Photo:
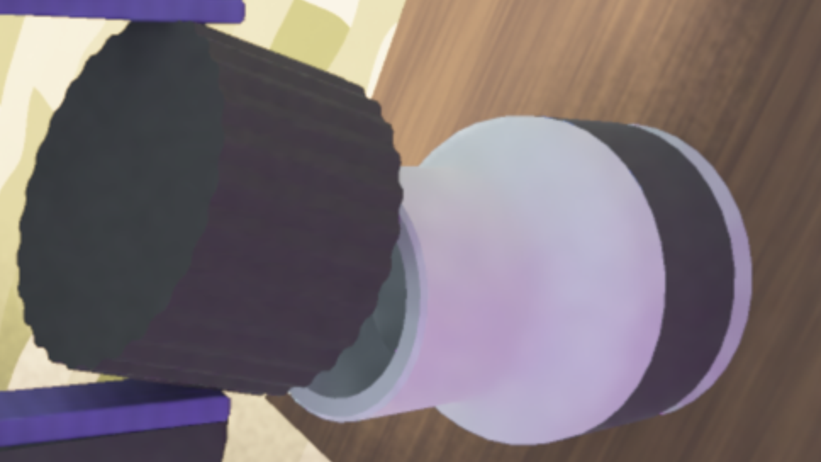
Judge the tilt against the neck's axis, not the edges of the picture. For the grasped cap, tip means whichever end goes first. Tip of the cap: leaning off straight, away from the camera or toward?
Toward
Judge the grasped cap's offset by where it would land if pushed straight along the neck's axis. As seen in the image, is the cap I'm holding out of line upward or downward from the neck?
upward
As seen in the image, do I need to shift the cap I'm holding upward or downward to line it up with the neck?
downward
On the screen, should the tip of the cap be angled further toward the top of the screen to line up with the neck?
Yes
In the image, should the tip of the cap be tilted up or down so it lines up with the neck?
up
